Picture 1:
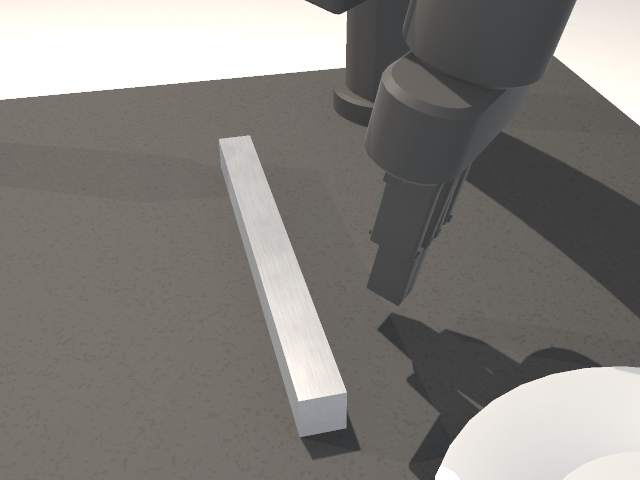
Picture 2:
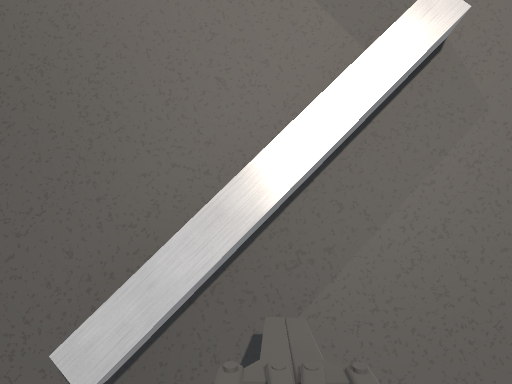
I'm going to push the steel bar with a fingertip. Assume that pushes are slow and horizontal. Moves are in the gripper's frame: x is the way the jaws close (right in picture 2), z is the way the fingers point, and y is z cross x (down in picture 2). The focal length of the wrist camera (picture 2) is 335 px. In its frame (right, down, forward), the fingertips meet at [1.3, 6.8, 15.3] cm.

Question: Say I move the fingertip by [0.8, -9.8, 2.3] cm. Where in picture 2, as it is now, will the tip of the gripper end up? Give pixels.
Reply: [297, 135]

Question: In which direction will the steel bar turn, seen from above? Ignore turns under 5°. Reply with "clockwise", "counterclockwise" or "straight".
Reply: straight

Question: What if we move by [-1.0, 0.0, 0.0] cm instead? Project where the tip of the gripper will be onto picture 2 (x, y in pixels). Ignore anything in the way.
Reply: [263, 340]

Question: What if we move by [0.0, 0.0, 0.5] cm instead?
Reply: [284, 336]
